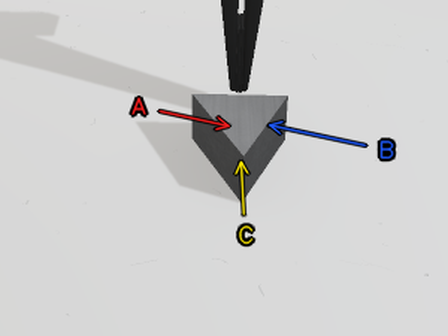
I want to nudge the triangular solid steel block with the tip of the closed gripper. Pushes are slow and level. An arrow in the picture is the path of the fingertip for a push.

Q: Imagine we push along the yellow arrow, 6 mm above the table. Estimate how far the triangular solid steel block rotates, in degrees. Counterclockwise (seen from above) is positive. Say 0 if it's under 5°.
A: 0
